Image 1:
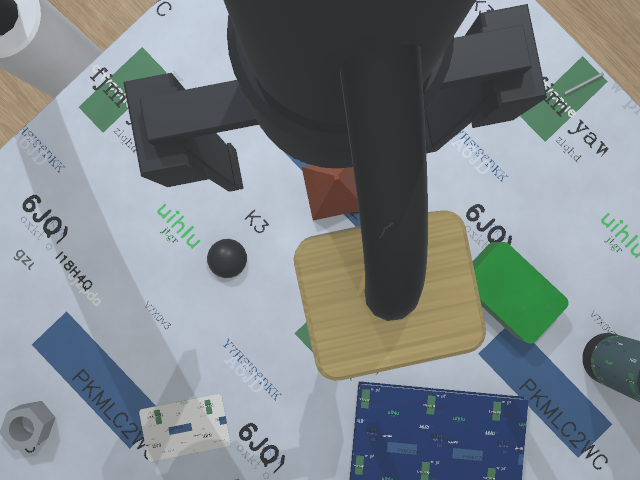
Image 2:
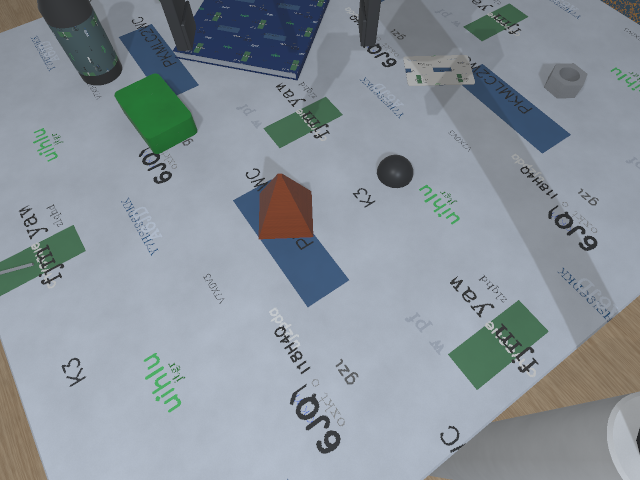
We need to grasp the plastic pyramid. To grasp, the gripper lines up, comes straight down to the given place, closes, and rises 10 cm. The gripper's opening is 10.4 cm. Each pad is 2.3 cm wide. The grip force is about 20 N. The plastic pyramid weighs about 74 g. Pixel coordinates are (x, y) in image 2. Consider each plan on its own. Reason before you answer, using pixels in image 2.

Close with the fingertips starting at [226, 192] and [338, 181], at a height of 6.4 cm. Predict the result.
Way in: clear.
The fingers overlap it by 0.6 cm from their tips.
Width at the pads: 0.8 cm
Once gripped, the pads press on it about 20° from head-on.
Weight: about 74 g
Center of mass: [284, 205], 0.1 cm horizontally from the middle of where it's gripped
The pads can hold that.
Answer: It's held firmly, and lifts cleanly.

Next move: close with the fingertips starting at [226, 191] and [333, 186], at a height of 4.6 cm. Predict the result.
Way in: clear.
The fingers overlap it by 2.4 cm from their tips.
Width at the pads: 2.1 cm
Once gripped, the pads press on it about 20° from head-on.
Weight: about 74 g
Center of mass: [284, 205], 0.0 cm horizontally from the middle of where it's gripped
The pads can hold that.
Answer: It's held firmly, and lifts cleanly.

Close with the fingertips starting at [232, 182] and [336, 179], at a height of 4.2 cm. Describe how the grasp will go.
Way in: clear.
The fingers overlap it by 2.7 cm from their tips.
Width at the pads: 2.4 cm
Once gripped, the pads press on it about 20° from head-on.
Weight: about 74 g
Center of mass: [284, 205], 0.7 cm horizontally from the middle of where it's gripped
The pads can hold that.
Answer: It's held firmly, and lifts cleanly.

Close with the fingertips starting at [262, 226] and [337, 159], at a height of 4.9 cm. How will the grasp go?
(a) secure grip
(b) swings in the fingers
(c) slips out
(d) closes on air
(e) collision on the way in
Way in: clear.
The fingers overlap it by 1.6 cm from their tips.
They meet a corner or a slope.
That's too steep for friction to hold.
Answer: c

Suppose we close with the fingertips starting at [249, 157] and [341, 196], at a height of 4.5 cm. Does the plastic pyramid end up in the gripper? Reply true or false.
Way in: clear.
The fingers overlap it by 1.2 cm from their tips.
They meet a corner or a slope.
That's too steep for friction to hold.
Answer: false

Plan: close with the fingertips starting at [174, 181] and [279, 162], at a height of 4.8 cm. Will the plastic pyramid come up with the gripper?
Way in: clear.
Between the pads: nothing. They close 0.9 cm to the side of it.
Answer: No.
